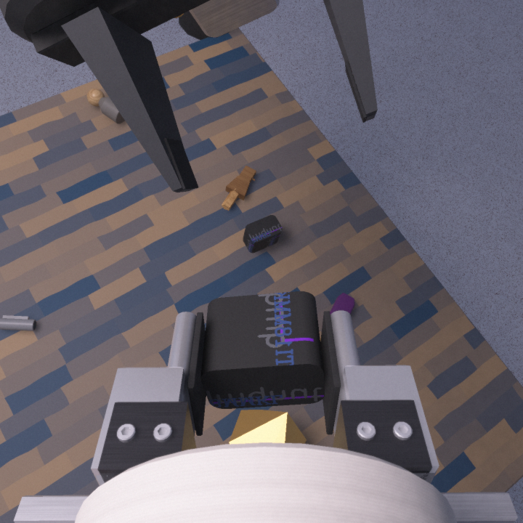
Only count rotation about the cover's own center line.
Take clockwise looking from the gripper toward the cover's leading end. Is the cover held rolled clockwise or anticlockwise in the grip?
Anticlockwise
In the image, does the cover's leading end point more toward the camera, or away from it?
Away
